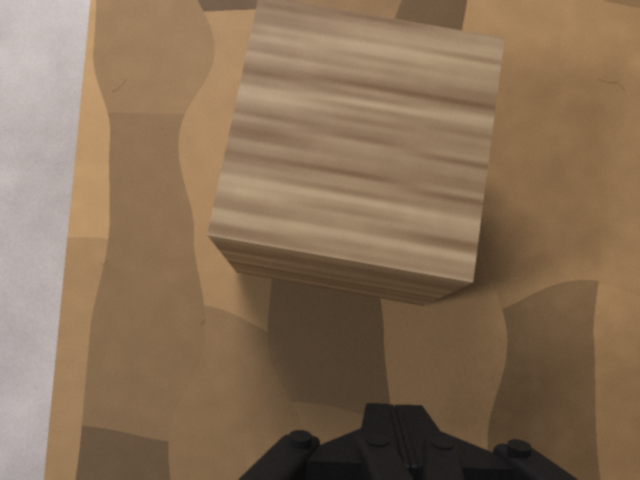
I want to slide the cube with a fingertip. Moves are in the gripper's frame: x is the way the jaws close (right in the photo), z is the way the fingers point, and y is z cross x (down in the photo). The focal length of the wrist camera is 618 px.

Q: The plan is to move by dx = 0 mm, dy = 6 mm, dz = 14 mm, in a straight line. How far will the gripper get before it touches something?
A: All the way

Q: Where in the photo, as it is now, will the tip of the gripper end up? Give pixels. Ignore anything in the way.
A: (383, 430)

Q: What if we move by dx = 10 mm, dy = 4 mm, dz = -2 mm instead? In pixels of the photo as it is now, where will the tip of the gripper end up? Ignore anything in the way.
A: (433, 457)

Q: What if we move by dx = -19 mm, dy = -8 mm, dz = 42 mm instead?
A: (312, 338)

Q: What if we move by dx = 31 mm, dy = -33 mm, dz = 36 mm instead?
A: (495, 268)
